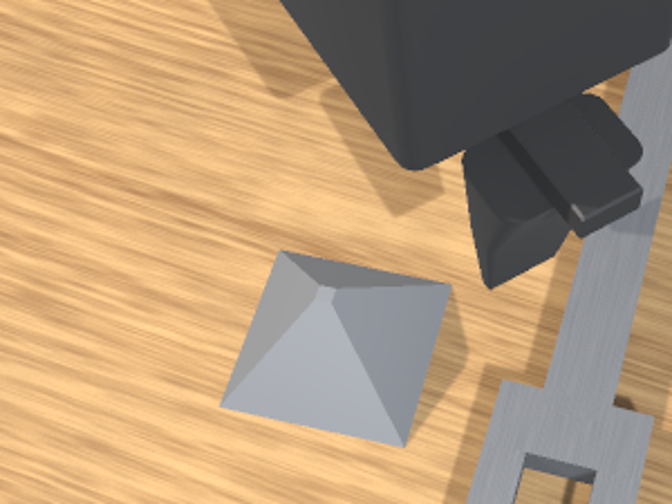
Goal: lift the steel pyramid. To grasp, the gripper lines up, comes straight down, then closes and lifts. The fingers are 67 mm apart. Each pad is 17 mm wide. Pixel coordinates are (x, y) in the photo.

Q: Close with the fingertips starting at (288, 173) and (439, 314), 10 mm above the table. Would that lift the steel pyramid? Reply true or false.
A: false
